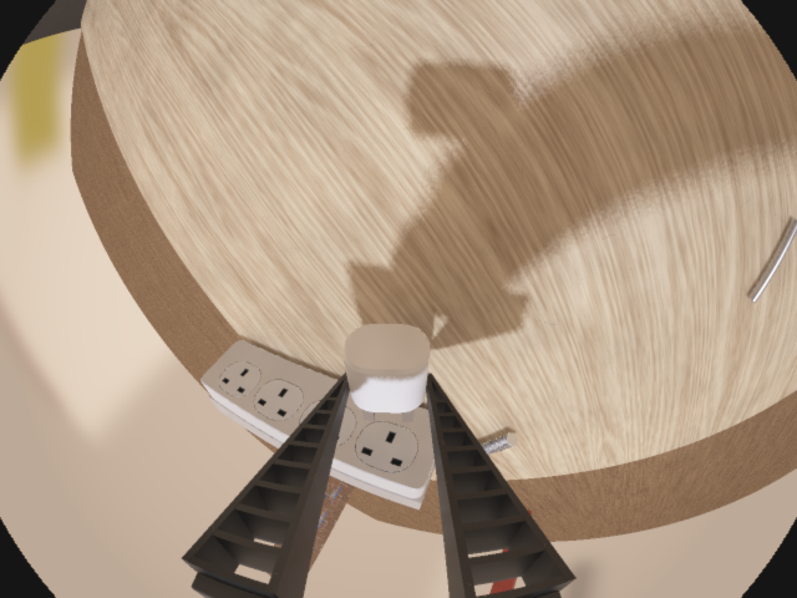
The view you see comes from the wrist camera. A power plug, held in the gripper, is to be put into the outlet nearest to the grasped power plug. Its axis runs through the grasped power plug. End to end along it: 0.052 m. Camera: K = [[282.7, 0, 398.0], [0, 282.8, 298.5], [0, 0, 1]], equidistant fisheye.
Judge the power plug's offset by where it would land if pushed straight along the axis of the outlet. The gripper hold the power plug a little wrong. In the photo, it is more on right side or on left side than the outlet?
Right side
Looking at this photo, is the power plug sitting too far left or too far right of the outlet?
It's sitting too far right.
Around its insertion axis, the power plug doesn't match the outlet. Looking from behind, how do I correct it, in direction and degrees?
Clockwise by 20°
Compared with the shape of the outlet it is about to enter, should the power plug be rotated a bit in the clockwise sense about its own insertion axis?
Yes
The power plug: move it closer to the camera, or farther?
Closer
